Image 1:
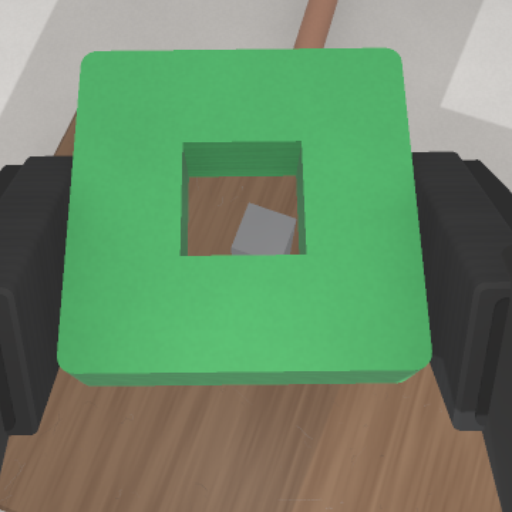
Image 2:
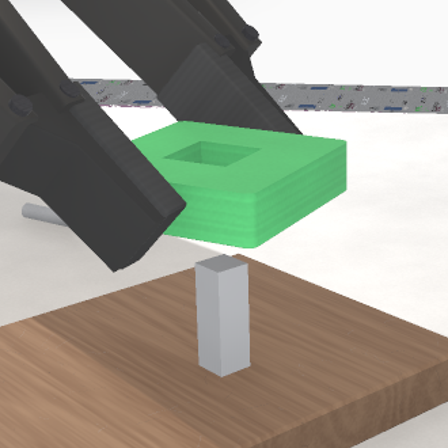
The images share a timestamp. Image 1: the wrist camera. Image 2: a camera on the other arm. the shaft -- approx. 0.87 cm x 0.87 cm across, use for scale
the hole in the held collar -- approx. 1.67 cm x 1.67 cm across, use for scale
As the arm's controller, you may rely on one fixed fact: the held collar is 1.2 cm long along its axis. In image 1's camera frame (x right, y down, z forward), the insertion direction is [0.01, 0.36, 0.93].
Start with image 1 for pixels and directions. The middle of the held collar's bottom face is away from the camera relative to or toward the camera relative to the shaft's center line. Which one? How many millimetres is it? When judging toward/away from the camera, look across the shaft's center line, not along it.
toward, 3.7 mm

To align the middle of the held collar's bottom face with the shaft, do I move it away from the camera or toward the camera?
away

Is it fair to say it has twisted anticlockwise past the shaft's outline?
Yes

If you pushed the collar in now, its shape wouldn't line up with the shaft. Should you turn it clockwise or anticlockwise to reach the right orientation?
Turn it clockwise.

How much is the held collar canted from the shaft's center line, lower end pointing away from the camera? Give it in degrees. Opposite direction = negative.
0

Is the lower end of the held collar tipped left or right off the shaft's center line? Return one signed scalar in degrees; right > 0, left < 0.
0
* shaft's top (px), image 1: (264, 233)
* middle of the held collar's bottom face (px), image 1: (243, 226)
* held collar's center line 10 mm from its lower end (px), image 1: (242, 202)
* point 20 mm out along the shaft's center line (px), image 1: (267, 186)
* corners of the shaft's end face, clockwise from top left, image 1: (248, 202), (296, 218), (279, 264), (231, 247)
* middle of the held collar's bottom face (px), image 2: (214, 203)
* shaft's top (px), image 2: (221, 263)
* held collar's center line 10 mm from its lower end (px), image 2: (213, 161)
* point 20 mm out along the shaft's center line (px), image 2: (218, 179)
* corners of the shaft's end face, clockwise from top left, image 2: (194, 262), (224, 253), (247, 263), (218, 272)
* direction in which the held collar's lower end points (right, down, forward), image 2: [0.01, 0.94, 0.33]
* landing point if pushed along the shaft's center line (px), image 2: (216, 255)
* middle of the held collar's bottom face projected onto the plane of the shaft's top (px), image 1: (243, 253)
